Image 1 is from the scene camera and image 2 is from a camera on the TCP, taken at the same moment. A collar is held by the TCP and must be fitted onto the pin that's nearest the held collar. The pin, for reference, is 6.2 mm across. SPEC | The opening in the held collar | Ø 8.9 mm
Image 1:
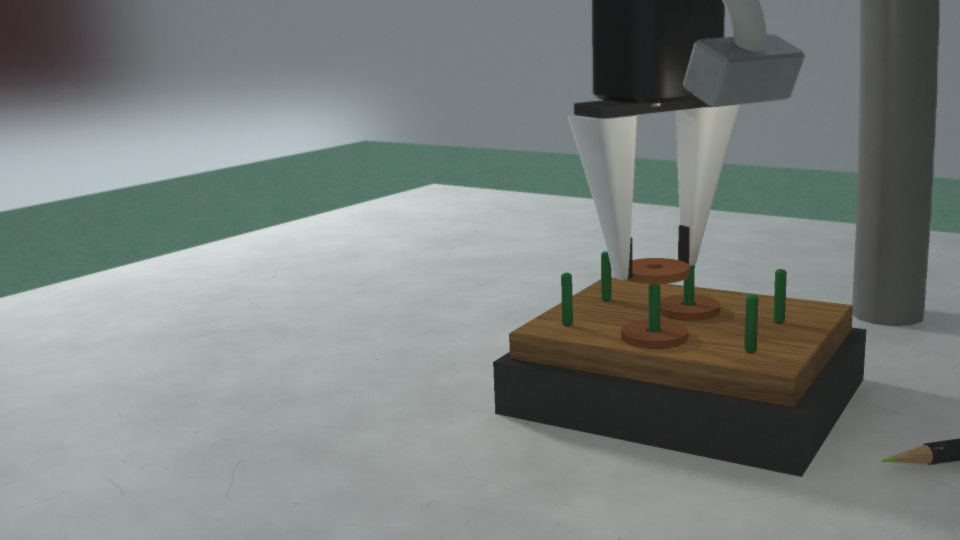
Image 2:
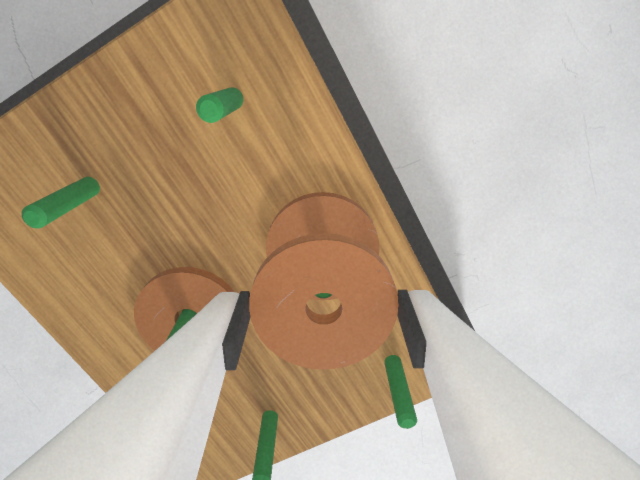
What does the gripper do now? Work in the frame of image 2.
It's lined up and straight, so guide it straight on.
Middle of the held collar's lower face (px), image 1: (654, 274)
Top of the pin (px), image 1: (654, 283)
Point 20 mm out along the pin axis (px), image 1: (654, 247)
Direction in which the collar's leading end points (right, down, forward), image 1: [0.05, 0.96, 0.26]
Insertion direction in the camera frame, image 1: [0.04, 0.96, 0.26]
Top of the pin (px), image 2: (323, 290)
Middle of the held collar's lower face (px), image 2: (323, 299)
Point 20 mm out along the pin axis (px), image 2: (324, 334)
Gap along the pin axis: 5.0 mm
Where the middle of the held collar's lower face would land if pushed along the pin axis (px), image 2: (323, 289)
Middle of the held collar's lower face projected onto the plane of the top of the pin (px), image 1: (654, 283)
